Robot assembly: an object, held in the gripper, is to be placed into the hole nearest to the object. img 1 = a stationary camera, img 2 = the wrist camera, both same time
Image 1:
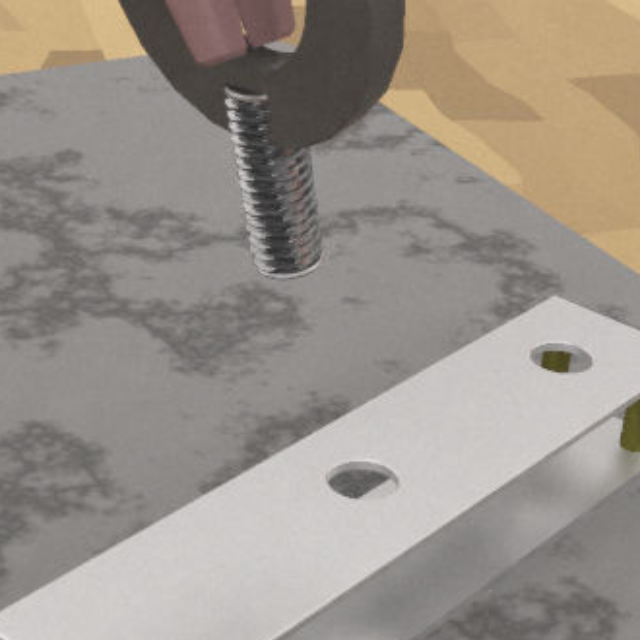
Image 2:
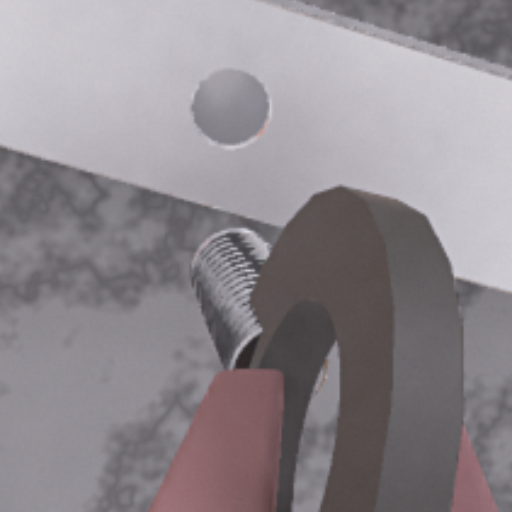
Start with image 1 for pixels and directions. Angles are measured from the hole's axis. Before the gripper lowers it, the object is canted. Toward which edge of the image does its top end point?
Left

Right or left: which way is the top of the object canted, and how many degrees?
Left, 9 degrees

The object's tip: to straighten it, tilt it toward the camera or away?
Toward, by 5°.

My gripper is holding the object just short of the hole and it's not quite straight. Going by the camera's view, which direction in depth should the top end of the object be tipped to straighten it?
Away from the camera

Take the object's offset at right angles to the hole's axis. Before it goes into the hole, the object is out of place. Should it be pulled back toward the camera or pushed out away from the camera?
Pulled back

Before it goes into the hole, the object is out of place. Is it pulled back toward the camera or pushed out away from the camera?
Pushed out

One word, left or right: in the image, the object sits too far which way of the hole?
left

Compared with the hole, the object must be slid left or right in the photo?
Right
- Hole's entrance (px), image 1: (363, 478)
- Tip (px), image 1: (288, 261)
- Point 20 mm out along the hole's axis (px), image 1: (371, 356)
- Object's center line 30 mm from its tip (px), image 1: (256, 45)
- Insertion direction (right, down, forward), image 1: [-0.08, 0.76, 0.65]
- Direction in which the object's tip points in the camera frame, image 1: [0.07, 0.69, 0.72]
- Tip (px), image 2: (232, 267)
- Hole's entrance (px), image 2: (231, 108)
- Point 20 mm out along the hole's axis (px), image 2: (235, 136)
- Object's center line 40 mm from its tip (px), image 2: (313, 446)
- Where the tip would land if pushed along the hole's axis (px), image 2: (225, 203)
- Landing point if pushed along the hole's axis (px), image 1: (283, 454)

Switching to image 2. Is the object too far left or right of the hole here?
left
